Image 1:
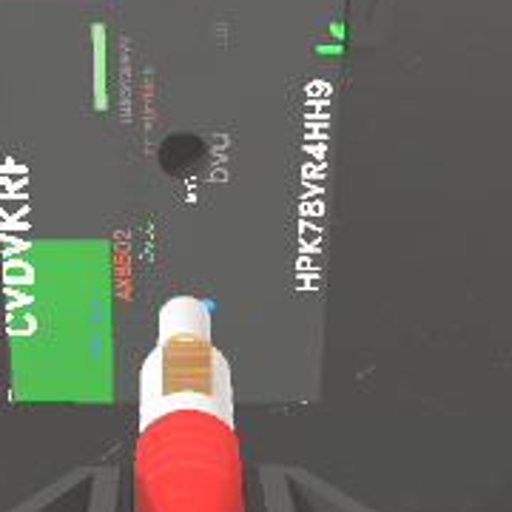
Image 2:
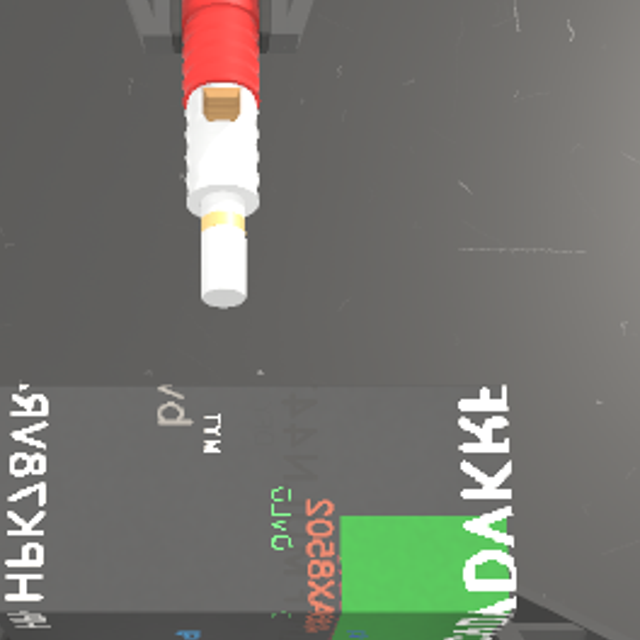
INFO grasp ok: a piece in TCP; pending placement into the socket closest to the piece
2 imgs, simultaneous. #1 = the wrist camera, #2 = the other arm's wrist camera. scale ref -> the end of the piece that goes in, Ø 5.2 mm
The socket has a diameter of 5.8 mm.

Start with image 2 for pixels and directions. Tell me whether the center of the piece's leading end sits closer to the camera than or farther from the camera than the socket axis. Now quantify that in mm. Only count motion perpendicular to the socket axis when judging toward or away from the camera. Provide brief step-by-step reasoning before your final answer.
Image 2: tip at [223, 298], socket at [225, 536]
Image 1: tip at [184, 318], socket at [183, 155]
Let g be the gap along the axis, d the offset away from image 2's camera, and s the offset to the right in image 2
s ≈ -0.1 mm
In image 2 it looks 27.2 mm out along the axis: 0.96 g - 0.27 d = 27.2
In image 1 it looks 15.9 mm out along the axis: 0.39 g + 0.92 d = 15.9
Solving: g = 29.7 mm, d = 4.7 mm
Answer: Farther, 4.7 mm
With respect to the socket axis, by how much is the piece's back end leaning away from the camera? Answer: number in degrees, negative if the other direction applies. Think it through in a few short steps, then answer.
Tip at [223, 298]
30 mm back along its center line: [221, 63]
If it were straight, that would be at [223, 63]
The difference has a component of 0.0 px farther from the camera
At about 5.1 px/mm, that's 0.0 / 5.1 = 0.0 mm
Its back end leans asin(0.0 / 30) = 0° that way
Answer: 0
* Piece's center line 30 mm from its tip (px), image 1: [188, 486]
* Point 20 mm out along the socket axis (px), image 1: [183, 232]
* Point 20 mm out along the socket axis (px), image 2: [225, 360]
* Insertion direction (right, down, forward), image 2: [0.00, 0.98, -0.21]
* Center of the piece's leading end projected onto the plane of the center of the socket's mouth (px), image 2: [223, 548]
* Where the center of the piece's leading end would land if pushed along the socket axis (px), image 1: [184, 195]
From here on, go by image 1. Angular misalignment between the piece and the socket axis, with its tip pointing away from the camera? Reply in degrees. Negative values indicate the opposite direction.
0
